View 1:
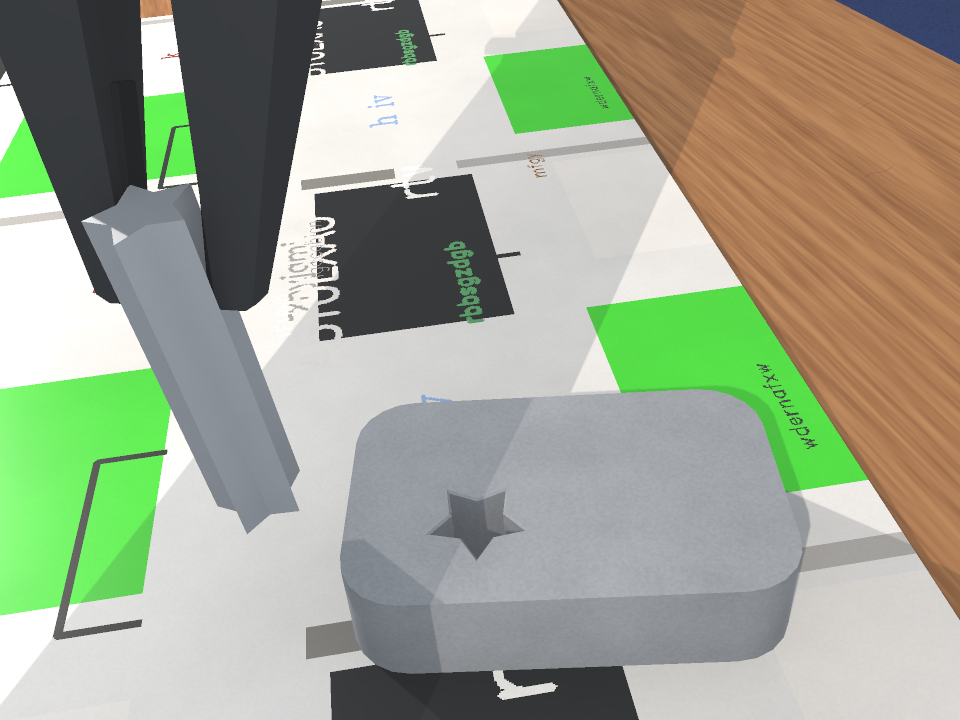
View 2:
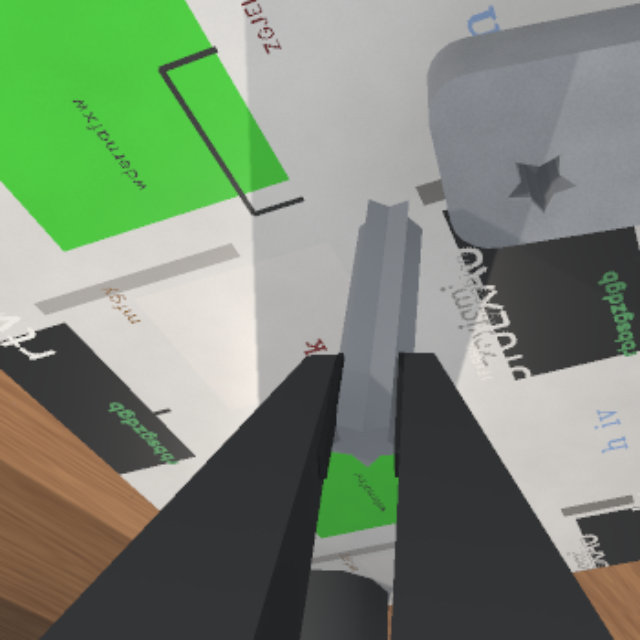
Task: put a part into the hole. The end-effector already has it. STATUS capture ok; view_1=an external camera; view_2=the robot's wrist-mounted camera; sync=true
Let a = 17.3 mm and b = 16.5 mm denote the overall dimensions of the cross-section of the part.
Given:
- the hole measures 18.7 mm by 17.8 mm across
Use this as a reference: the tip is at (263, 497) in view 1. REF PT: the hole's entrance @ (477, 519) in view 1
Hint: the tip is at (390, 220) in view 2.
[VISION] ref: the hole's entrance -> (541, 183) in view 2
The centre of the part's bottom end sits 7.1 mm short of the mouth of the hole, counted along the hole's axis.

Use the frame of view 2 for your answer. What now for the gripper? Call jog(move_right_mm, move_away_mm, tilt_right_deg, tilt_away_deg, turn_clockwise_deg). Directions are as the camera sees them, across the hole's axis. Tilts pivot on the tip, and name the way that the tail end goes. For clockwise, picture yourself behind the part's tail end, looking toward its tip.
jog(41.8, -1.5, 4, -4, -11)
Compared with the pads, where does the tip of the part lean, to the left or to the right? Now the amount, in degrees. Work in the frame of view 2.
3° right
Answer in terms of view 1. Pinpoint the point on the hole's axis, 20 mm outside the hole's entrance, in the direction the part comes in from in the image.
(470, 445)
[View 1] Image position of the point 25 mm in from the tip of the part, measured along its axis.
(224, 407)
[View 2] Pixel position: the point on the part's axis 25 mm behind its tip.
(382, 288)
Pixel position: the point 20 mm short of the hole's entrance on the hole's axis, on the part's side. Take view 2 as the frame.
(552, 229)
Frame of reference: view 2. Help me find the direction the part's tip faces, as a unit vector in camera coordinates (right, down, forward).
[0.05, -0.69, 0.72]
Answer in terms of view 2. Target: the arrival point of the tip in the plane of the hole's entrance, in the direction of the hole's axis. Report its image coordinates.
(390, 204)
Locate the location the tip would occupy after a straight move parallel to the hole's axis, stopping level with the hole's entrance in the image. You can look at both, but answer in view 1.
(270, 522)
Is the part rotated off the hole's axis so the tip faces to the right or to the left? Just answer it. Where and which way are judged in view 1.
right
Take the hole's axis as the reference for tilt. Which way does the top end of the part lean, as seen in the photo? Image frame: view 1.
Left
